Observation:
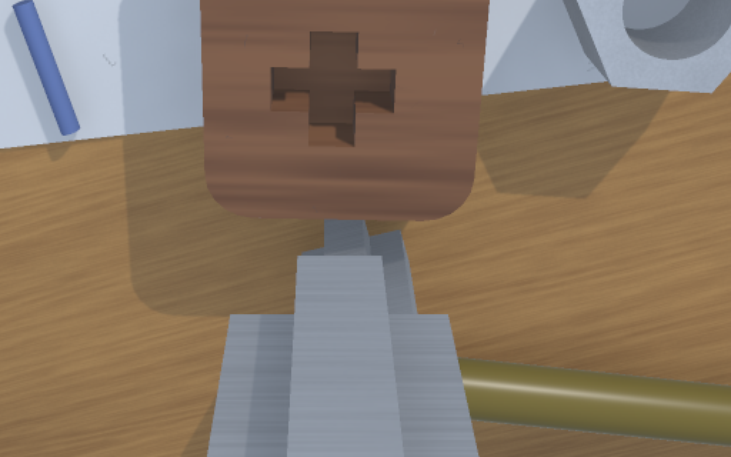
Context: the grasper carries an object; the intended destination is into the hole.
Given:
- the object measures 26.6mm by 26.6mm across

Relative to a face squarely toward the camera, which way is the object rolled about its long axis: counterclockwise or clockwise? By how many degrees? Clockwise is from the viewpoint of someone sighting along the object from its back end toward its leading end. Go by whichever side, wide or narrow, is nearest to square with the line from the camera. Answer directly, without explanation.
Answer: clockwise, 1°

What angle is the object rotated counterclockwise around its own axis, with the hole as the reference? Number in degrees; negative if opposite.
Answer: 1

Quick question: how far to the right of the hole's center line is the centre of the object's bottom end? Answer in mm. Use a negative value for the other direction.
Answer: 0

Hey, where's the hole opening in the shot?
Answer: (332, 90)

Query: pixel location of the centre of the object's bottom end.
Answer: (339, 347)

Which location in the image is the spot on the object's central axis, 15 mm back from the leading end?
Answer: (341, 444)

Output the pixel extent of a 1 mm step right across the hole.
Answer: 4.6

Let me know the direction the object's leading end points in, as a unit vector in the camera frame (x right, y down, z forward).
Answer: [0.00, -0.31, 0.95]

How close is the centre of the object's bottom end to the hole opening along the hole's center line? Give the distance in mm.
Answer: 81 mm

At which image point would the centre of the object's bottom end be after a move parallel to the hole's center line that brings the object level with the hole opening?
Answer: (332, 90)
